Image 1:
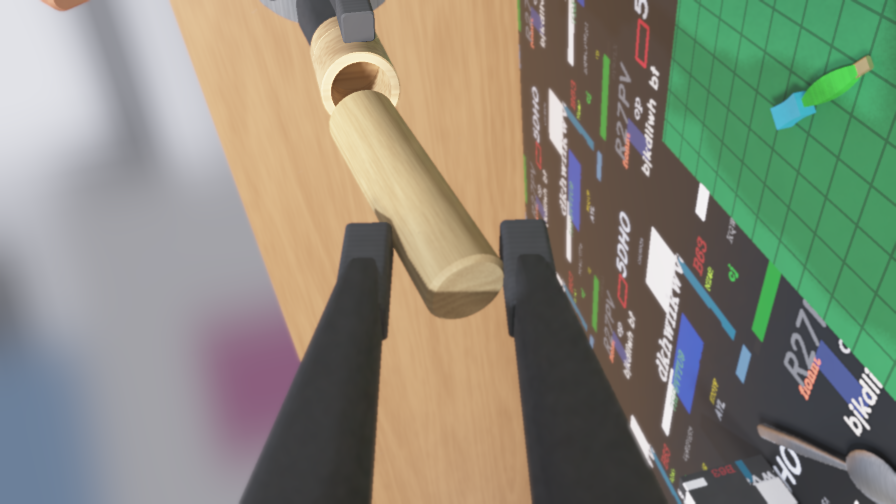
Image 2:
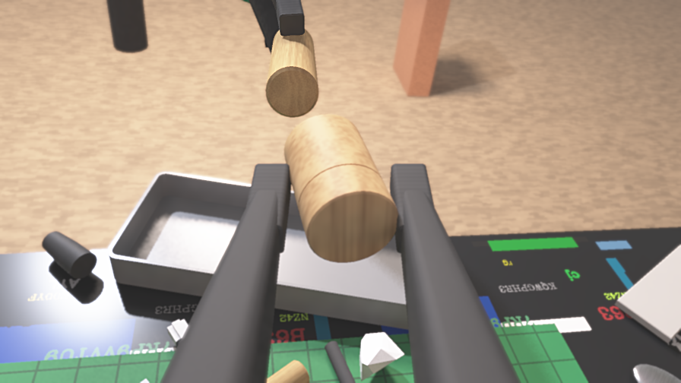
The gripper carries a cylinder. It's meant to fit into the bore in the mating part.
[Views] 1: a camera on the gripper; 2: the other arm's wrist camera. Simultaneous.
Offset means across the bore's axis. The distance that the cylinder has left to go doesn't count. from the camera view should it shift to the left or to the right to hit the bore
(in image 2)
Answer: to the right

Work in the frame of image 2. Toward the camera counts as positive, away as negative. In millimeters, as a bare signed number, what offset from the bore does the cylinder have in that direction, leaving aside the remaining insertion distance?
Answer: 4.6

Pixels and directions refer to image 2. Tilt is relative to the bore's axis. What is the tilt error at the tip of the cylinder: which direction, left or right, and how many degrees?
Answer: Left, 6°

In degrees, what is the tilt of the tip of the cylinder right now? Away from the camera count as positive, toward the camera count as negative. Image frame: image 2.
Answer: -12°
